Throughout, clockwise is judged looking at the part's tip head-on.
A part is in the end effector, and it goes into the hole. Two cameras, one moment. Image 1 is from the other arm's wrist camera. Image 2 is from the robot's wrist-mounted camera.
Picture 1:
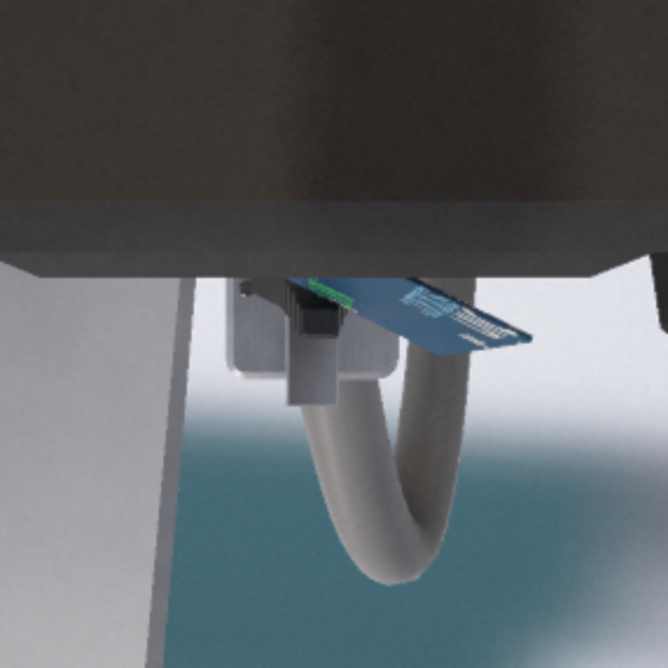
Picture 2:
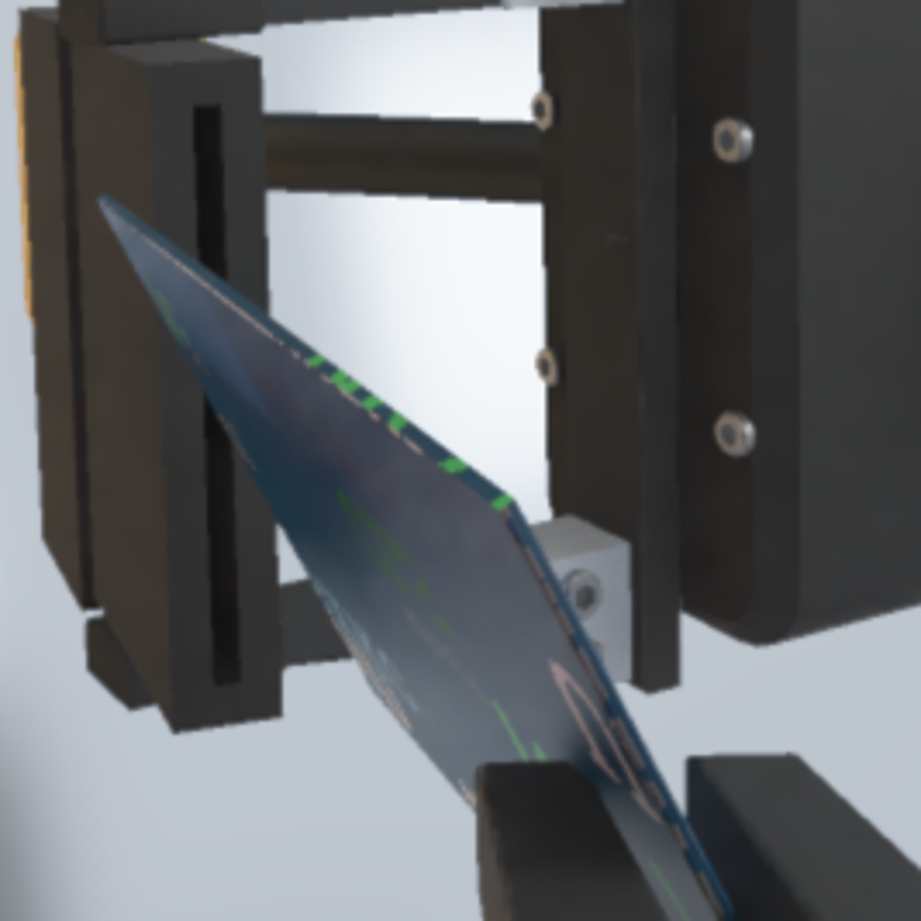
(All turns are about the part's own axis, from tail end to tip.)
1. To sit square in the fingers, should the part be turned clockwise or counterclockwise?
counterclockwise

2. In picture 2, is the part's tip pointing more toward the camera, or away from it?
away

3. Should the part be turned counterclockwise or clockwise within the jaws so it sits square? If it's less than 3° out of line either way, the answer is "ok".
counterclockwise
